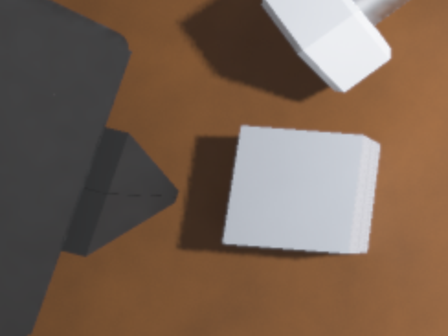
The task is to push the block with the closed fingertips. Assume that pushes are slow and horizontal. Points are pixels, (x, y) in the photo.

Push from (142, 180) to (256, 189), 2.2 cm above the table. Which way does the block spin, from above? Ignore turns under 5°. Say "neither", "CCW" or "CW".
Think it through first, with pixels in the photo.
In the photo, it goes mostly right.
The center of mass is at (306, 191). Projected to the push's height, it's at (299, 189).
The push's line passes through the center of mass.
Pushing right, through the center of mass, slides it with almost no turn.
Answer: neither
